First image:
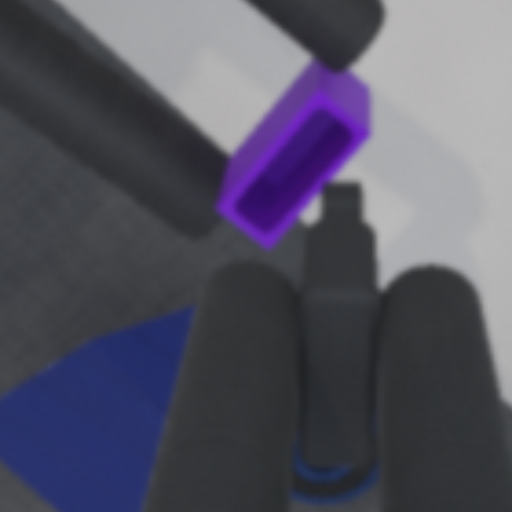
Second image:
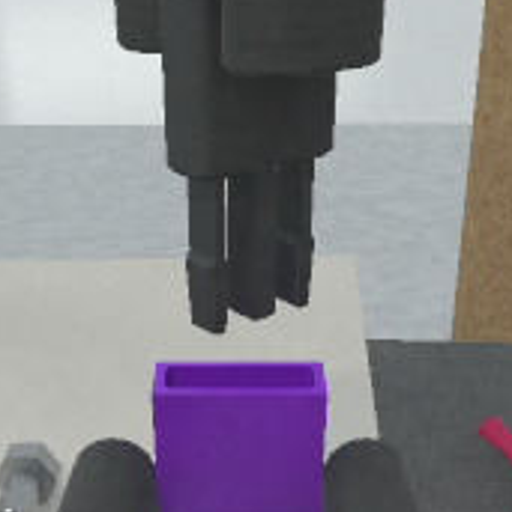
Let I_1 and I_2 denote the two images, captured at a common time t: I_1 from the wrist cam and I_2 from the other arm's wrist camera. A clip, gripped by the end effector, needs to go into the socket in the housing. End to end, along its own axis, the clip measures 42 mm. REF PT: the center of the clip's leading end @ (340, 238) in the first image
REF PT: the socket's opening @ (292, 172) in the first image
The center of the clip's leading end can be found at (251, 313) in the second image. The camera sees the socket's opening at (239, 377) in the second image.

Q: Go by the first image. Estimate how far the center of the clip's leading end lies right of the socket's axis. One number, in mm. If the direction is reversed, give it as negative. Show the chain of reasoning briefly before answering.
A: Tip at (340, 238), socket at (292, 172)
Gap along the axis ≈ 4.7 mm
Pushed straight in, it lands at (341, 226)
Its miss has a component of 52.2 px right
Scale that way ≈ 6.9 px/mm
Offset = 52.2 / 6.9 = 7.6 mm
Answer: +7.6

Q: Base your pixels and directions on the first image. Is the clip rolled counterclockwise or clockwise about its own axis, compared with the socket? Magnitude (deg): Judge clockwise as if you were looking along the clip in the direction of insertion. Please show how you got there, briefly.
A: Across its tip, its midline runs from (320, 238) to (361, 238)
Matched to the socket, that would run from (325, 226) to (356, 250)
So it's rolled about 40° counterclockwise
Answer: Counterclockwise, 40 deg

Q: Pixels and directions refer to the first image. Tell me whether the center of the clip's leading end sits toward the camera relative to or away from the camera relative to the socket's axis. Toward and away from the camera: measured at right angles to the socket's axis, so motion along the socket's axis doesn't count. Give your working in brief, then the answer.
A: The first image: tip at (340, 238), socket at (292, 172)
The second image: tip at (251, 313), socket at (239, 377)
Let g be the gap along the axis, d the offset away from the first image's camera, and s the offset to the right in the first image
s ≈ 7.6 mm
In the first image it looks 8.3 mm out along the axis: 0.34 g + 0.94 d - 0.06 s = 8.3
In the second image it looks 8.9 mm out along the axis: 0.9 g + 0.26 d + 0.35 s = 8.9
Solving: g = 4.7 mm, d = 7.6 mm
Answer: Away

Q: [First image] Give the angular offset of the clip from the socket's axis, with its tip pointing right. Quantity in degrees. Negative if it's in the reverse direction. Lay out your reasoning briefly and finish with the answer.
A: Tip at (340, 238)
30 mm back along its center line: (338, 335)
If it were straight, that would be at (338, 335)
The difference has a component of 0.0 px right
At about 8.28 px/mm, that's 0.0 / 8.28 = 0.0 mm
Its rear end leans asin(0.0 / 30) = 0° that way
Answer: 0
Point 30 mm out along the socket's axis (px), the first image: (281, 257)
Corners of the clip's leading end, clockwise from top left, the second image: (190, 322), (282, 293), (309, 305), (216, 335)
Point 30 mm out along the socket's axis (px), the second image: (239, 144)
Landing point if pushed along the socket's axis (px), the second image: (250, 344)
